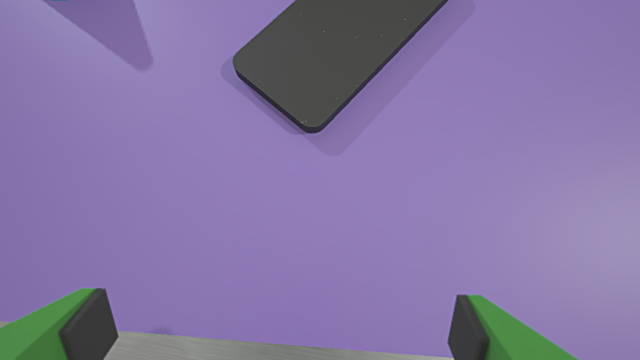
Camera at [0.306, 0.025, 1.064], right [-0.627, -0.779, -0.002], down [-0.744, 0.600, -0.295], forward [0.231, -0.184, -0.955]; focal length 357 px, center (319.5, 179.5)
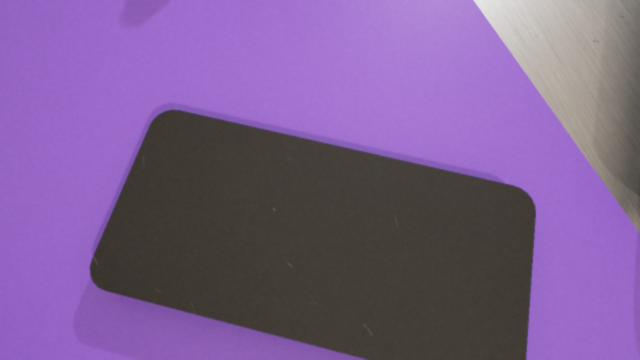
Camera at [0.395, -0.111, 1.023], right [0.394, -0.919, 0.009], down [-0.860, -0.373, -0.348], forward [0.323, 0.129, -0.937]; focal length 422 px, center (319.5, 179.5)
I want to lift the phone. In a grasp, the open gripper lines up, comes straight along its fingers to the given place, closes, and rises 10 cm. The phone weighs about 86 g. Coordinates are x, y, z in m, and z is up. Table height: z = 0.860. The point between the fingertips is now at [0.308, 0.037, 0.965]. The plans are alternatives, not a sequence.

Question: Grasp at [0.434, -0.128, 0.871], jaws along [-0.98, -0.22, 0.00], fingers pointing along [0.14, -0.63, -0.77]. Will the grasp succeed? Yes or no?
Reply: Yes

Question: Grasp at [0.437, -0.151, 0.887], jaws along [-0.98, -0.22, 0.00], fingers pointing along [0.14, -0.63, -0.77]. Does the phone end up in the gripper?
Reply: No

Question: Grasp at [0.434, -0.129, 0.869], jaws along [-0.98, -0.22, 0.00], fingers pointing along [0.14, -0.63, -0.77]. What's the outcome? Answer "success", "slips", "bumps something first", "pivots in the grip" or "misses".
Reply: success

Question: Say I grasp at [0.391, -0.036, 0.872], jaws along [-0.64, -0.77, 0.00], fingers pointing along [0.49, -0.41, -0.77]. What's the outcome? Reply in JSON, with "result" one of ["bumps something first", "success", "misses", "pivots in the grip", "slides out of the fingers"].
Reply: {"result": "slides out of the fingers"}

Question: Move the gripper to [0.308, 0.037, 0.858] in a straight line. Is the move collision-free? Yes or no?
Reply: No

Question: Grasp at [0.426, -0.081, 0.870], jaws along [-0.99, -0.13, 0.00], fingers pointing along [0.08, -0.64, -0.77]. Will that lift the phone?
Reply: Yes

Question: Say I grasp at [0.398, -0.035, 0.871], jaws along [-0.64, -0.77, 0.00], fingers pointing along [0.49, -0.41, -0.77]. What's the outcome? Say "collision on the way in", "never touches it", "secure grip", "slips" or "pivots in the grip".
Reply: slips

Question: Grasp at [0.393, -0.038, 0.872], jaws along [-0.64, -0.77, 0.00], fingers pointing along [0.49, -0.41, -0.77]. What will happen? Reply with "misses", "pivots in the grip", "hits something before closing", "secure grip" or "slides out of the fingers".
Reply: slides out of the fingers

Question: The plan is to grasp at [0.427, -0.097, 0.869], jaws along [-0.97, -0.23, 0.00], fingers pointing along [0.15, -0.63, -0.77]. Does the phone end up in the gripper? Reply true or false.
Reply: true

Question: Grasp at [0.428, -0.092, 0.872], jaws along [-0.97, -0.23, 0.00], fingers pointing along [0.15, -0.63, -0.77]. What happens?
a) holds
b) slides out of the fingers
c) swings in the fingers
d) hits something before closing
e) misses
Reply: a

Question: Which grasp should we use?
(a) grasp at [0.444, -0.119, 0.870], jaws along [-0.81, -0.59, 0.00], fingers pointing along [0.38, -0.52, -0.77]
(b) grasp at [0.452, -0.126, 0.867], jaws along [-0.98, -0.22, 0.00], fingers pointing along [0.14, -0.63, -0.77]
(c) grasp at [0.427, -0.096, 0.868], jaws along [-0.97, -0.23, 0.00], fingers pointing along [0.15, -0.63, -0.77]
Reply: (c)
